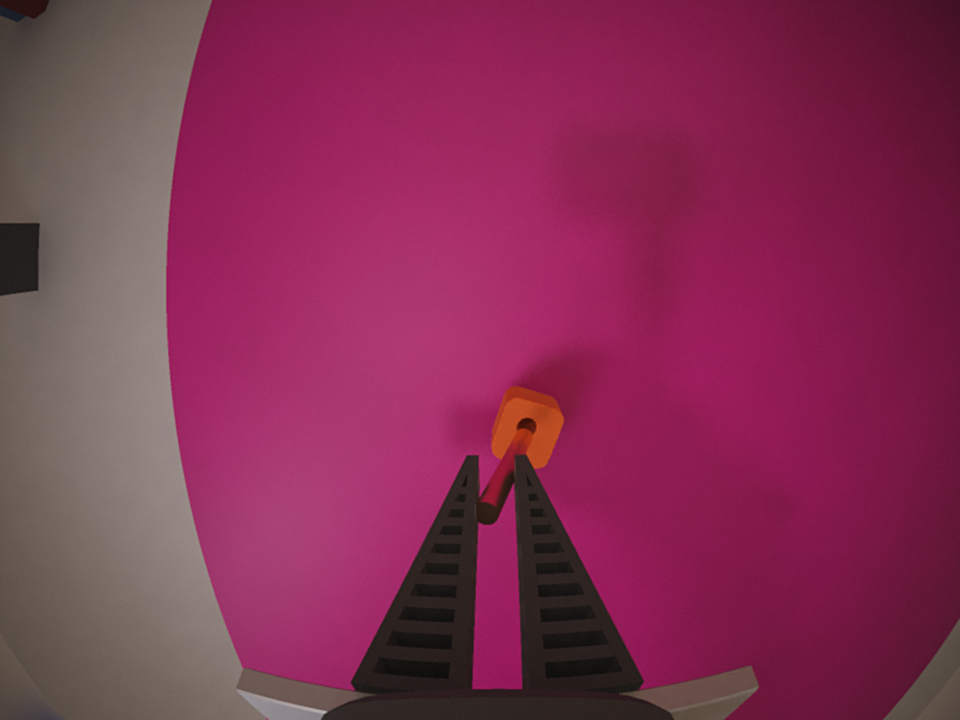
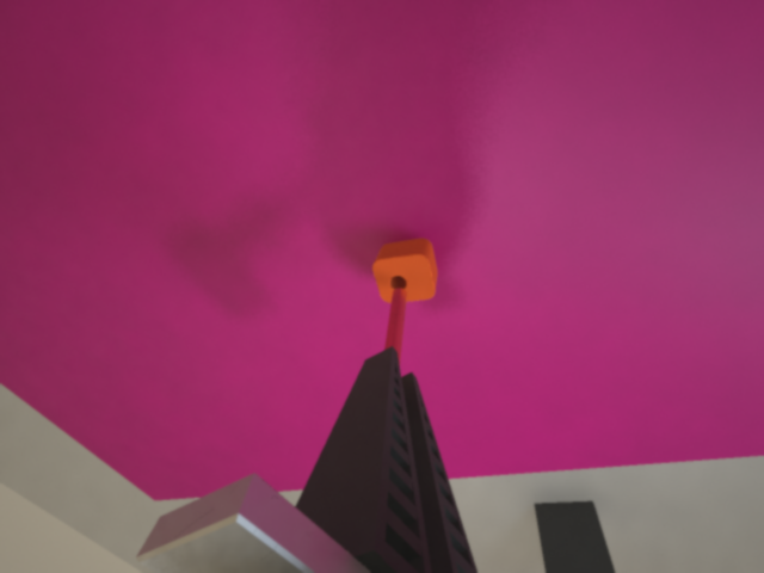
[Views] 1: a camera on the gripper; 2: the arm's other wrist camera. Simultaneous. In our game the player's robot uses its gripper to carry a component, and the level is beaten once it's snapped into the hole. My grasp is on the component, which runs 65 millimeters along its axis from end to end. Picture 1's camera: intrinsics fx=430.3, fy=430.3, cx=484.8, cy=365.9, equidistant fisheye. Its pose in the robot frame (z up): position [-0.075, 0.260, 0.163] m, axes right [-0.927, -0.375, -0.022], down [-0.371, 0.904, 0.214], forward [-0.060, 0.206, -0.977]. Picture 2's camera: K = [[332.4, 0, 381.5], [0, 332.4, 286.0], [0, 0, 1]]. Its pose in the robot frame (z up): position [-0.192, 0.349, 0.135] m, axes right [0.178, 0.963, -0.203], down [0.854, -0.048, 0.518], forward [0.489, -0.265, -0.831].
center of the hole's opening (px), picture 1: (527, 427)
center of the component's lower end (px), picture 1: (523, 436)
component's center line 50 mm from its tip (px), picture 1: (497, 490)
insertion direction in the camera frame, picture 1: [0.02, -0.21, 0.98]
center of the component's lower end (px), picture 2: (399, 293)
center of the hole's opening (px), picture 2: (398, 283)
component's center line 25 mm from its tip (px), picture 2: (394, 335)
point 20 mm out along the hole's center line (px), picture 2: (390, 306)
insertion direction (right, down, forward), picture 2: [0.20, -0.52, 0.83]
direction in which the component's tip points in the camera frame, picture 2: [0.12, -0.69, 0.71]
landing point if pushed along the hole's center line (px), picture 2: (402, 285)
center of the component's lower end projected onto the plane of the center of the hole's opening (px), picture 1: (522, 430)
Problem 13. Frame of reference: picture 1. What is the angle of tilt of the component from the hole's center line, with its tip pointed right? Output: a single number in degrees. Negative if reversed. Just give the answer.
12
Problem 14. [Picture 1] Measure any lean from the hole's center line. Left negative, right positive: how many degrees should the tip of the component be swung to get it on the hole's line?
-12°
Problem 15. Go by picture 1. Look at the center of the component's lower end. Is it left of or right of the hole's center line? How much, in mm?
left, 2 mm
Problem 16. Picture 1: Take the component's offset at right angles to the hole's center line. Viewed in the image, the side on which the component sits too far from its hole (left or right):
Left
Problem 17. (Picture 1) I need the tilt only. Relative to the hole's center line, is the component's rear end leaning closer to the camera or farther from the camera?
closer
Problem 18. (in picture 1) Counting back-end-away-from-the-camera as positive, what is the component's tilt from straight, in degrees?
-5 degrees
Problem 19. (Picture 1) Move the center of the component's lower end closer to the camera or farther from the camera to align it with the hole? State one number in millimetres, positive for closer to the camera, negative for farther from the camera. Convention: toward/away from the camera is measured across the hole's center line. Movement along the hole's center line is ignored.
1
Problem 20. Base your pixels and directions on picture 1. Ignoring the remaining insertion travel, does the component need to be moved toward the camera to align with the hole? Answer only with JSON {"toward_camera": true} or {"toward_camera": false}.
{"toward_camera": true}
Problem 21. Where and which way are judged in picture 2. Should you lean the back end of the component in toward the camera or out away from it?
toward
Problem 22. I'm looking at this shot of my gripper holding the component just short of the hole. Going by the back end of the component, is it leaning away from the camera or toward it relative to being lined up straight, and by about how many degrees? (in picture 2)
Away from the camera, 11°
